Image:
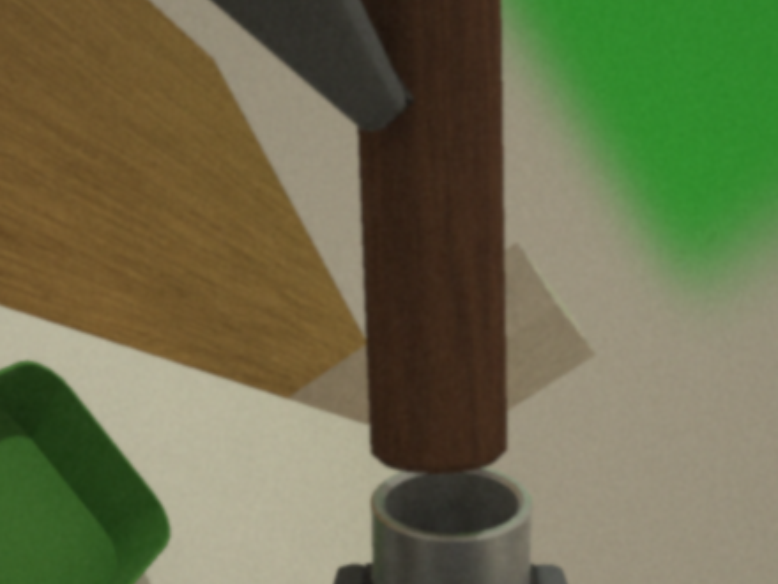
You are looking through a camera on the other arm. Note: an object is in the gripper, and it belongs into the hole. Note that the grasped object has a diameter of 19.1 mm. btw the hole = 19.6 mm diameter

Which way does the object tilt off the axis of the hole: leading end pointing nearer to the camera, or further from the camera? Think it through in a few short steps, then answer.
If it were straight, the object would be seen about 65° from end-on
It's seen about 76° from end-on
Its back end leans 76 - 65 = 11° further from the camera, so its leading end points nearer to the camera
=> nearer
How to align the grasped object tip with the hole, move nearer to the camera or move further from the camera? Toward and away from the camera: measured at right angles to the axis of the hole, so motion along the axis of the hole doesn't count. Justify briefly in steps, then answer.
Leading end at (439, 458), hole at (451, 497)
Gap along the axis ≈ 7.6 mm
Pushed straight in, it lands at (438, 506)
Its miss has a component of 9.7 px nearer to the camera
Scale that way ≈ 3.3 px/mm
Offset = 9.7 / 3.3 = 2.9 mm
=> further
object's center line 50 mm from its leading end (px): (429, 84)
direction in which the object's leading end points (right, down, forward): [0.03, 0.99, 0.16]
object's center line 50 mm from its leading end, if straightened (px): (440, 77)
